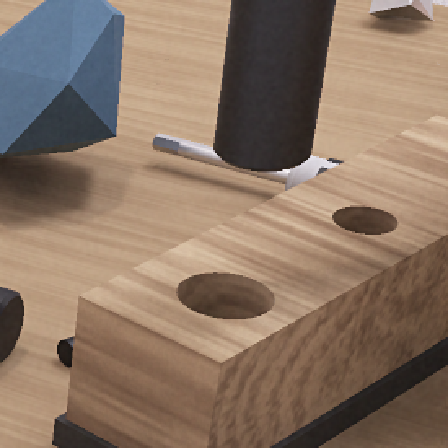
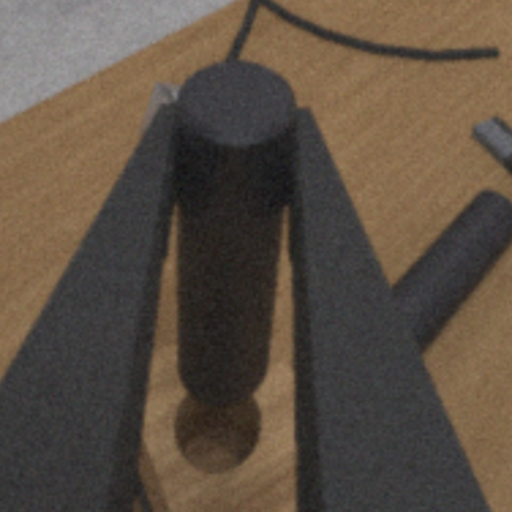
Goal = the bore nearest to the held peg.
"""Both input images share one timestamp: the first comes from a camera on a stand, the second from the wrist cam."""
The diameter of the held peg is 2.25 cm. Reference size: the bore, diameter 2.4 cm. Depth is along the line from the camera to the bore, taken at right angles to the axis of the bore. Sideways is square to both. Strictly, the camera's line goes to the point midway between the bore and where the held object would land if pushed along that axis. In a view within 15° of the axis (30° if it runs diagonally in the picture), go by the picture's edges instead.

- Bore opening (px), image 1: [225, 295]
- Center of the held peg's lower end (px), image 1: [261, 154]
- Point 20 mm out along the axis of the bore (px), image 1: [236, 225]
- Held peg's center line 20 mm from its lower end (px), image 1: [272, 75]
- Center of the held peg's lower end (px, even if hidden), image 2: [223, 361]
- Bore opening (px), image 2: [218, 423]
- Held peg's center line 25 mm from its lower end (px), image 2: [226, 297]
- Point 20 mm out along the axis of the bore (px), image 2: [218, 383]
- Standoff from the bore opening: 38 mm
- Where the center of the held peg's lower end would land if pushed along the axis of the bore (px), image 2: [222, 439]
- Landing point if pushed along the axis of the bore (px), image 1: [238, 290]
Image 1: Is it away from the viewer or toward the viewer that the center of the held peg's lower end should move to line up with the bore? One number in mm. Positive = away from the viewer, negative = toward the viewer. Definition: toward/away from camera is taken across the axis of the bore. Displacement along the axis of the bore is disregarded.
-3
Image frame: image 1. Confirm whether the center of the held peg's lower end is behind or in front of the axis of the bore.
Behind
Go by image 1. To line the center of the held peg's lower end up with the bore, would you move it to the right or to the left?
Left
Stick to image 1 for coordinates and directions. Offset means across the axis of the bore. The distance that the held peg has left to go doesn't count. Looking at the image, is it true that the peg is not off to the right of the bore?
No
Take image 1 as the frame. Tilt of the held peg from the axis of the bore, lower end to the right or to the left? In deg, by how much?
1 degree right
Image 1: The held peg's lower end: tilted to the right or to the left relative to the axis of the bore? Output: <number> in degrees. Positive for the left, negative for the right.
-1
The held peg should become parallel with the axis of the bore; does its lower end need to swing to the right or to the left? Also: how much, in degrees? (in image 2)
1 degree right
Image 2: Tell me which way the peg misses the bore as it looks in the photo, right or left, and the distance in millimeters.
Right, 1 millimeter
